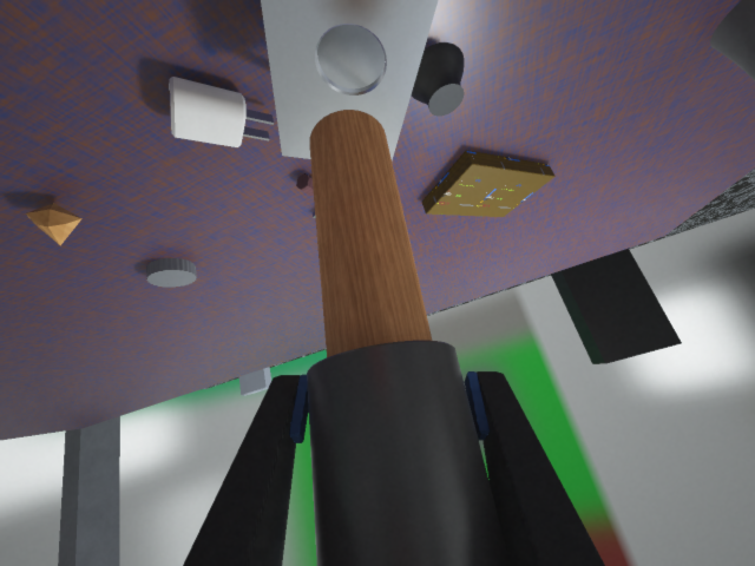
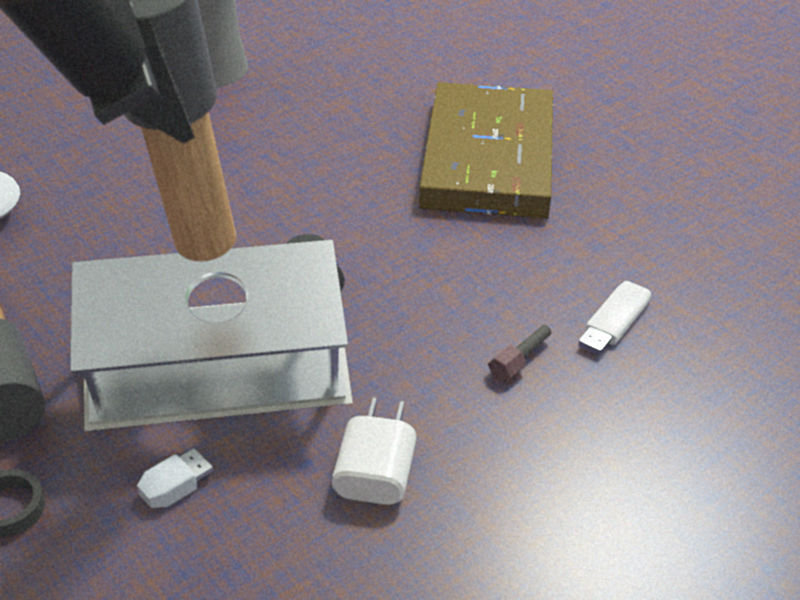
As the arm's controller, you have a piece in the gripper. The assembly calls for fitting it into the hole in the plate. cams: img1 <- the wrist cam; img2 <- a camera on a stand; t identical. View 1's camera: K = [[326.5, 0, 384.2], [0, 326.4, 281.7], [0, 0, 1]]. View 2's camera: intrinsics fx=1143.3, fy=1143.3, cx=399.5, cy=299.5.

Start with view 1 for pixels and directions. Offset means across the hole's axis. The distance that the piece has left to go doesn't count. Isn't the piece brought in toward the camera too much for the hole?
Yes
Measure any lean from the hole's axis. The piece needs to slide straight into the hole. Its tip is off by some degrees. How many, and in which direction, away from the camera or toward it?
4.5 degrees, away from the camera.
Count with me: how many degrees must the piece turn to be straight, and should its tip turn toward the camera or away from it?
4.5 degrees, toward the camera.
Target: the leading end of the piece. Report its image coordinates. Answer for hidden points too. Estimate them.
(348, 144)
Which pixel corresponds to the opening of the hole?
(351, 63)
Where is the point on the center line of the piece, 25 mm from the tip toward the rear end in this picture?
(357, 203)
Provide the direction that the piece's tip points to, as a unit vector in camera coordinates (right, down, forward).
[-0.16, -0.89, 0.43]
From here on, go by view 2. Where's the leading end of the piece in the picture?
(205, 239)
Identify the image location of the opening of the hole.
(216, 297)
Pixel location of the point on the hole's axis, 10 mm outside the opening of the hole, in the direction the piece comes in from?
(215, 284)
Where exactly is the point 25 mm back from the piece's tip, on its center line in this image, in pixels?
(194, 195)
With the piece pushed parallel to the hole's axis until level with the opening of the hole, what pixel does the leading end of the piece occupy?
(213, 297)
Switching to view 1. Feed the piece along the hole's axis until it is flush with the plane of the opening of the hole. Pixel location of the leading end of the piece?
(351, 59)
